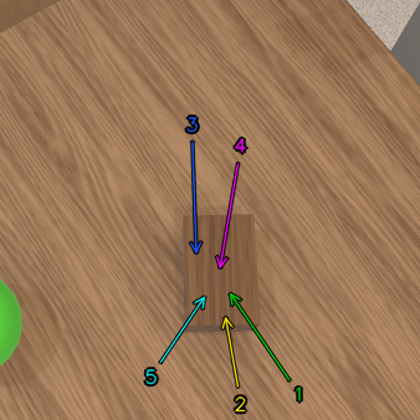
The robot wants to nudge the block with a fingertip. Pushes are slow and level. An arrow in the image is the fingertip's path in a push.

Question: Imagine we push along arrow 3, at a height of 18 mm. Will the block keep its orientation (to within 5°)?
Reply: No.

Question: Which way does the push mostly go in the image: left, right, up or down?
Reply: down
